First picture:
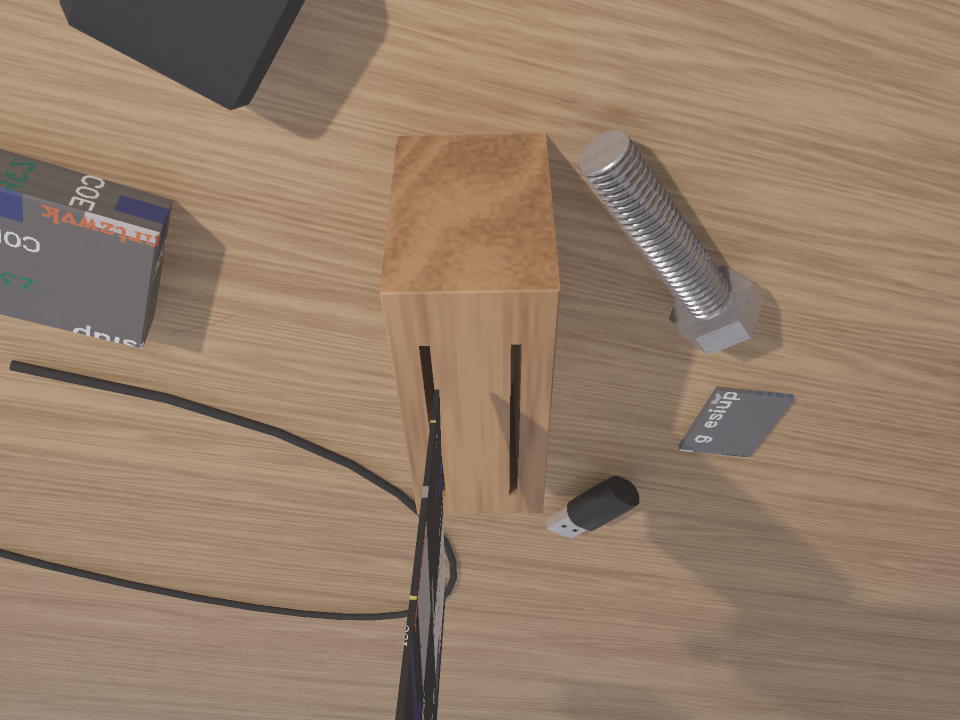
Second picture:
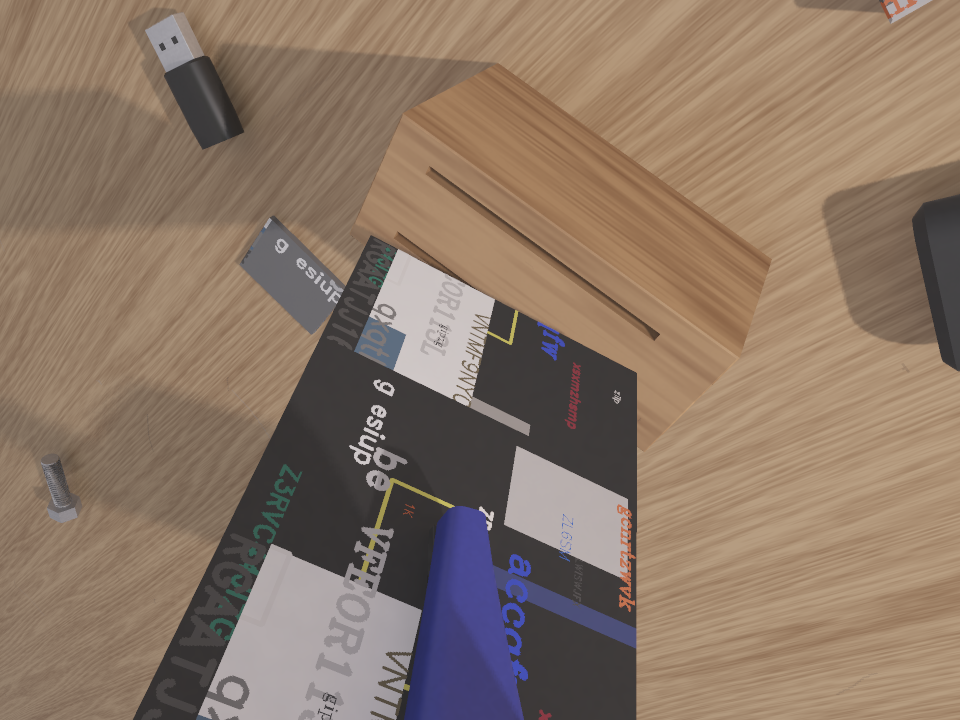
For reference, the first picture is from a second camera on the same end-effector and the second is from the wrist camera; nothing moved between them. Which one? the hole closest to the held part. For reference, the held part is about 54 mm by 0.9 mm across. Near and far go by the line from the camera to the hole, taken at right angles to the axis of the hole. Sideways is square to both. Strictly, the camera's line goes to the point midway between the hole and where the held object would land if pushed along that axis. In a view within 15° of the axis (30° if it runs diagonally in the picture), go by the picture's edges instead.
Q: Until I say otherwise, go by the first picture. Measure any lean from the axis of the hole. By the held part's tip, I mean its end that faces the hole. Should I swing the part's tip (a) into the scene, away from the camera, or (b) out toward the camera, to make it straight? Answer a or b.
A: b

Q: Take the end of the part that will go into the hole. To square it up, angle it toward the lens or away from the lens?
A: Toward the lens

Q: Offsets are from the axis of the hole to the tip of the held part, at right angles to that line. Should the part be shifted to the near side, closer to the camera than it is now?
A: No

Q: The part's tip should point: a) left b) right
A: a

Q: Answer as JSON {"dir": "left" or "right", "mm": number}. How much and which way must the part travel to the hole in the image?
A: {"dir": "left", "mm": 1.9}

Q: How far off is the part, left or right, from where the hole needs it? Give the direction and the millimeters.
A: 1.9 mm right

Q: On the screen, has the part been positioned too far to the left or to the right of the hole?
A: It has been positioned too far to the right.
